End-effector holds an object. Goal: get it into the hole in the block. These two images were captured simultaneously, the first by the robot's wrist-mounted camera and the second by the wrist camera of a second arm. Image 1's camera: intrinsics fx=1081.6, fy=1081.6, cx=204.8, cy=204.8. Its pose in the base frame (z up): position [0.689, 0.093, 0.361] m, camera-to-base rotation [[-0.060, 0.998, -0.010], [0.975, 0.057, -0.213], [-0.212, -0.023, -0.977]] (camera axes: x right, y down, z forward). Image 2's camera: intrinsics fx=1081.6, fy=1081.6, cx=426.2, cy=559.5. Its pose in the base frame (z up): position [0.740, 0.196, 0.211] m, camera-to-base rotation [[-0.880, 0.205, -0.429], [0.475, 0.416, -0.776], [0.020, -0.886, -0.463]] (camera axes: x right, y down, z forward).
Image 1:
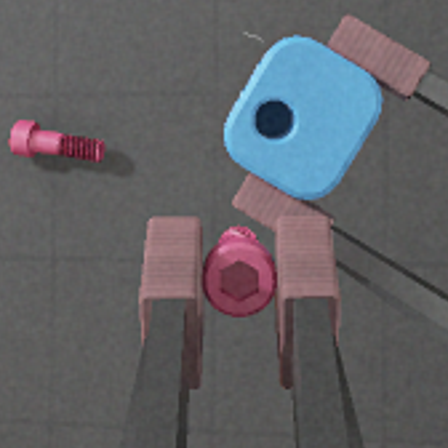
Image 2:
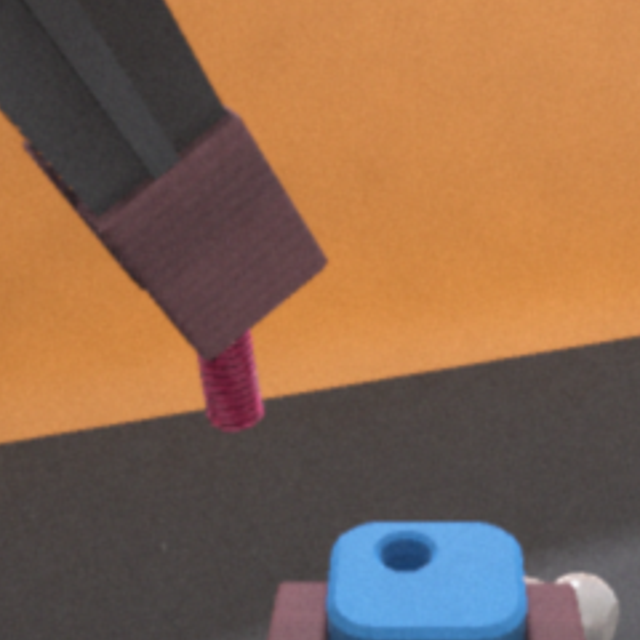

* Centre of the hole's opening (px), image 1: [274, 120]
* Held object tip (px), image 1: [238, 246]
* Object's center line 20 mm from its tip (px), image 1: [239, 267]
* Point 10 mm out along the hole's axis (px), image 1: [276, 122]
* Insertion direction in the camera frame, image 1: [0.03, -0.11, 0.99]
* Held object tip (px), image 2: [235, 416]
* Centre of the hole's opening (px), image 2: [405, 551]
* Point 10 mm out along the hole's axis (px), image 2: [404, 502]
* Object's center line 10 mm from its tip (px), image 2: [225, 355]
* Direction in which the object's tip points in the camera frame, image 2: [0.03, 0.75, 0.66]
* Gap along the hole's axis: 29 mm
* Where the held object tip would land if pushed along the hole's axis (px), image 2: [257, 571]
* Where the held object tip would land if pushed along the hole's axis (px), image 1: [238, 225]

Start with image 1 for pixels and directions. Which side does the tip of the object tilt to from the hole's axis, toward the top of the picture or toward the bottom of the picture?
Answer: Up

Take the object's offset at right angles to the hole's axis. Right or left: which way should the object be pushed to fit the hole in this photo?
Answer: It should be pushed to the right.

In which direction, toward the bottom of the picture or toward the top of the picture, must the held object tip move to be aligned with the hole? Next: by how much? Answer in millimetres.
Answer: 23 mm up

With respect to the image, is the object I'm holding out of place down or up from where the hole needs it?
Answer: down
